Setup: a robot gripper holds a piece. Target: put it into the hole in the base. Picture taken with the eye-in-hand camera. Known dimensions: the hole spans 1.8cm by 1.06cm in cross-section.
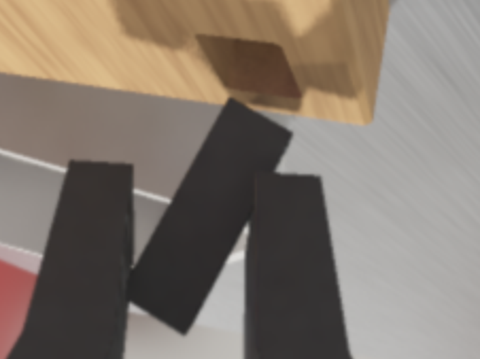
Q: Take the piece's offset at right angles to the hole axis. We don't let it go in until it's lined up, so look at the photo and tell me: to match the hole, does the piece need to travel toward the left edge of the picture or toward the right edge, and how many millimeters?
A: Toward the left edge, 2.6 mm
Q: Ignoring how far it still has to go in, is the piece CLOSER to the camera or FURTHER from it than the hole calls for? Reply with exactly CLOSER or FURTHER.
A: FURTHER
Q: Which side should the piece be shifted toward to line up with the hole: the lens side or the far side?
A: the lens side
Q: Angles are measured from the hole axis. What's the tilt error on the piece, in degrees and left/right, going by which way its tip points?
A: 17° right
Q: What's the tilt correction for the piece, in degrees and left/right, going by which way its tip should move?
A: 17° left
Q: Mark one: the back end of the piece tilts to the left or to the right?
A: left
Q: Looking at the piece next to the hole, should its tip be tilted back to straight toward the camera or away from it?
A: Its tip should be tilted back away from the camera.
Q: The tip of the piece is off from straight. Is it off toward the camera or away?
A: toward
